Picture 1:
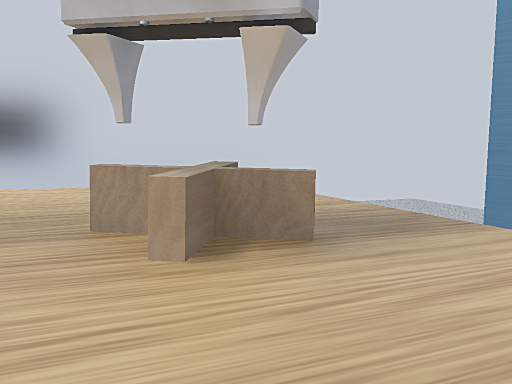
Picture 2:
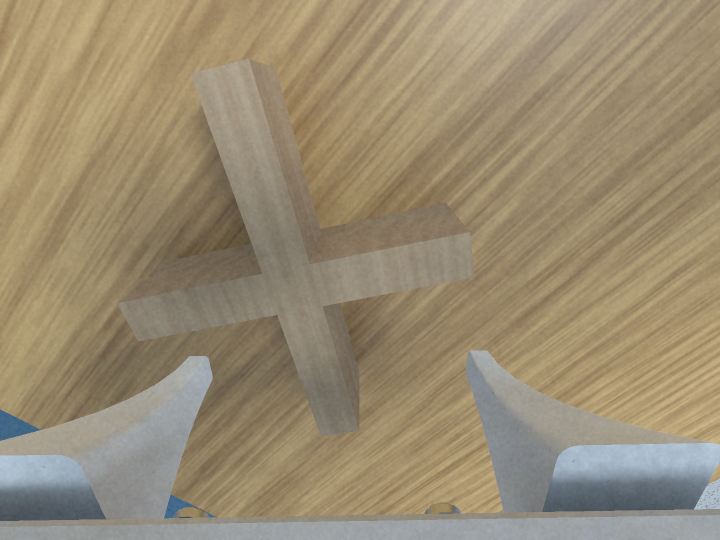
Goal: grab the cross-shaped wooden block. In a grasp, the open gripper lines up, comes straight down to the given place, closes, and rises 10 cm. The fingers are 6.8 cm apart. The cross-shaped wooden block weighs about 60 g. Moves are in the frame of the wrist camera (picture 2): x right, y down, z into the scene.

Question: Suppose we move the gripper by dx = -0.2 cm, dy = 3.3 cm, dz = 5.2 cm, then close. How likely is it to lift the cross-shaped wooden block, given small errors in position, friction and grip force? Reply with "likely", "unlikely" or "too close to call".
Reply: too close to call

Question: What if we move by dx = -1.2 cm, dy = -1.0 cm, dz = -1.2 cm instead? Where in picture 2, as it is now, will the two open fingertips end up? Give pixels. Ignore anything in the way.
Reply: [137, 338] and [430, 333]

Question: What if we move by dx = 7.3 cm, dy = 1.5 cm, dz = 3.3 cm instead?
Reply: [453, 385] and [647, 381]

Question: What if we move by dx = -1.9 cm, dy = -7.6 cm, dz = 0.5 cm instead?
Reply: [150, 91] and [393, 85]

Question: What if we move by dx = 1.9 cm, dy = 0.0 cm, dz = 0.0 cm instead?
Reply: [283, 367] and [540, 362]

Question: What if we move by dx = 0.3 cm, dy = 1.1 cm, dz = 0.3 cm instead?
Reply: [225, 403] and [475, 398]

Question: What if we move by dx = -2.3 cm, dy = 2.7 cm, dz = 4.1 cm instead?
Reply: [193, 410] and [374, 406]

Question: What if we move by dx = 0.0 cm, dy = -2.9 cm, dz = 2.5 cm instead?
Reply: [240, 259] and [445, 255]
